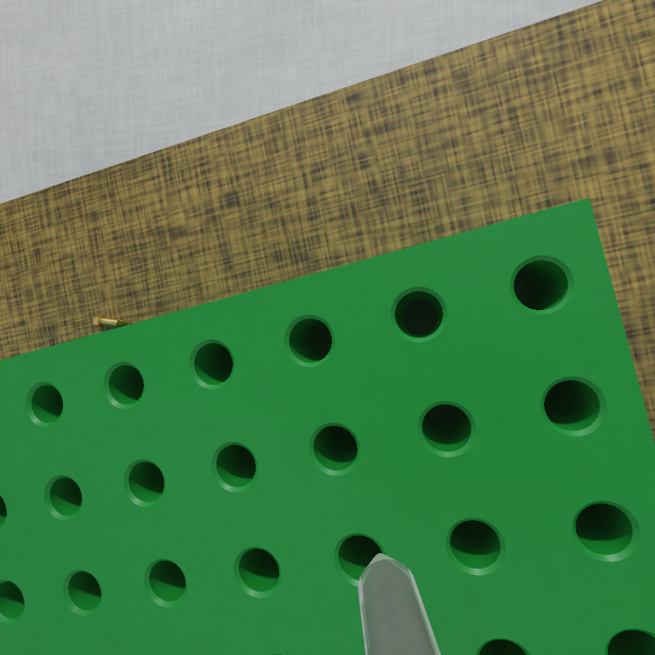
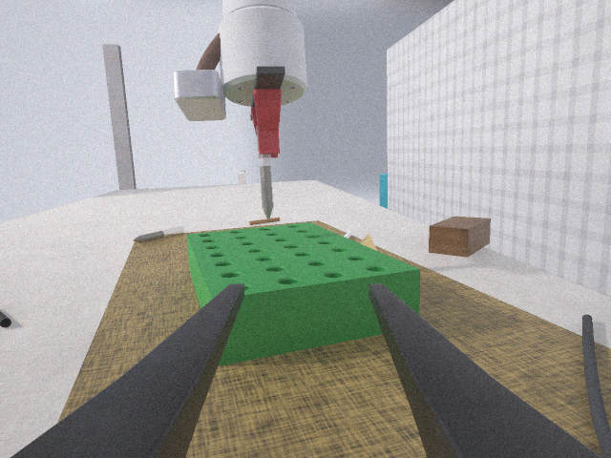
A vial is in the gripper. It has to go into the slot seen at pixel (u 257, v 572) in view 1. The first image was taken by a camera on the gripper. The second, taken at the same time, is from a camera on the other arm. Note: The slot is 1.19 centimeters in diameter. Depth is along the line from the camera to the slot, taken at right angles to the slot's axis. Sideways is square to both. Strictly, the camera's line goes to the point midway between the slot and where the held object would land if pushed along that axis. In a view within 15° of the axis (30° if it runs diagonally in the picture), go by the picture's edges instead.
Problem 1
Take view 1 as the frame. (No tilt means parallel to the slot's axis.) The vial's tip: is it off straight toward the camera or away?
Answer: Away, by 6°.
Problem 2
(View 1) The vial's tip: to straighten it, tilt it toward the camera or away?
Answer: Toward, by 6°.
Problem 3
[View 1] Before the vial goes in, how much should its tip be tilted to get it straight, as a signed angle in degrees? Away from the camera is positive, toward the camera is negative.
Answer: -6°
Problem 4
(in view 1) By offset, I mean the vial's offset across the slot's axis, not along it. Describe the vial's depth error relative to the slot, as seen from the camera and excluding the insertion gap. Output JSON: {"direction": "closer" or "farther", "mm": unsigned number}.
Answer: {"direction": "closer", "mm": 30.2}
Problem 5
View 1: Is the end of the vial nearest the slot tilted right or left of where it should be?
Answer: left
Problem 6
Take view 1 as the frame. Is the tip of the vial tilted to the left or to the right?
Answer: The tip is tilted to the left.
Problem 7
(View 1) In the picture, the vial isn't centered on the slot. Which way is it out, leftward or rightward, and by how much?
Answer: Rightward, 25.0 mm
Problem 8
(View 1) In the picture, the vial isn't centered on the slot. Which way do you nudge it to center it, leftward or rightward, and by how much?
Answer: Leftward, 25.0 mm
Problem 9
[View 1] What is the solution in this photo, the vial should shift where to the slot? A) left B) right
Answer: A
